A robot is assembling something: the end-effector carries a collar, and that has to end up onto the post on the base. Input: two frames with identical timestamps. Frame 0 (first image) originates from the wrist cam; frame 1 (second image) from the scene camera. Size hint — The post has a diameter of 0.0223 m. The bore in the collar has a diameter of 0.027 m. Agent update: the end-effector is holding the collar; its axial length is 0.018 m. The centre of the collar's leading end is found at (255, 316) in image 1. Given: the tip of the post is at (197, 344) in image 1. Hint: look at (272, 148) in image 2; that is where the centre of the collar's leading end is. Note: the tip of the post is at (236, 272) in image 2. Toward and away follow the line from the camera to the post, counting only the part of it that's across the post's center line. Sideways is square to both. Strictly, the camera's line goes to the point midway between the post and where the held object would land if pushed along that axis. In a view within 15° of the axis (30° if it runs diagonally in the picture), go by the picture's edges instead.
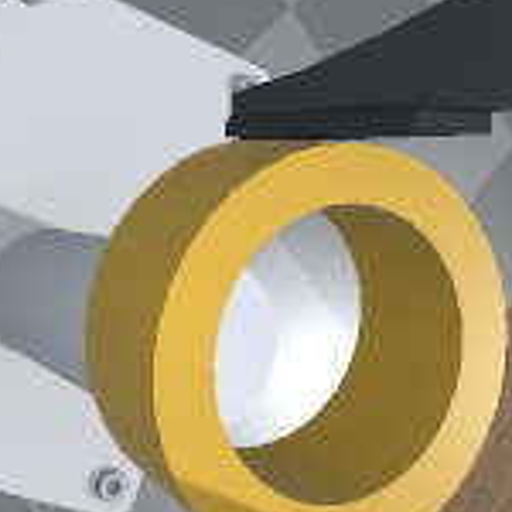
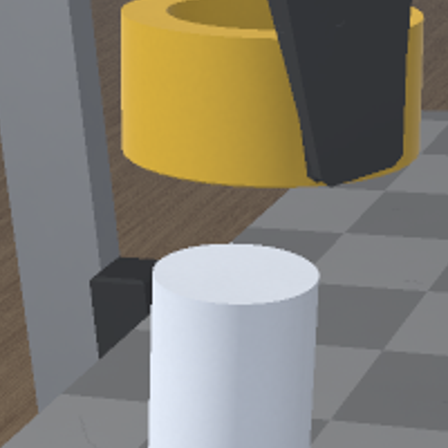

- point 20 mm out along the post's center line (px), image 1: (274, 371)
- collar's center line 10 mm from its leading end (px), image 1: (302, 334)
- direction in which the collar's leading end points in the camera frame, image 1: [-0.48, 0.06, 0.87]
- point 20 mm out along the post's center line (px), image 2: (242, 130)
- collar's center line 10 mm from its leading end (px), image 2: (273, 73)
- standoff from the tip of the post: 19 mm
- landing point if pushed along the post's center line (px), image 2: (266, 285)
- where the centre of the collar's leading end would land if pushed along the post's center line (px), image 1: (184, 298)

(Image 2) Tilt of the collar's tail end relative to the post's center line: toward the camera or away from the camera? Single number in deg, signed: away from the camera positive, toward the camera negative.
+3

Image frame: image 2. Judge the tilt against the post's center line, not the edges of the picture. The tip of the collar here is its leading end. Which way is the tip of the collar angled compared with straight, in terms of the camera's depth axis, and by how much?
Toward the camera, 3°

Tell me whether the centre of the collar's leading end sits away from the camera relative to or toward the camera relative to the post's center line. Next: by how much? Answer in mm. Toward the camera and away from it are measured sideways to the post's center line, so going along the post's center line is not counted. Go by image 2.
4 mm toward

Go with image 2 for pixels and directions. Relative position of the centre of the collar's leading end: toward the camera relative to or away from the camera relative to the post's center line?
toward

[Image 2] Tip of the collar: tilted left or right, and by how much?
Right by 2°

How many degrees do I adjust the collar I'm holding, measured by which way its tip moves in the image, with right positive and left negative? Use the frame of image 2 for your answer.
-2°

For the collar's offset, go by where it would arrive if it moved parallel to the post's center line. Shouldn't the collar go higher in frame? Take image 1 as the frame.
No
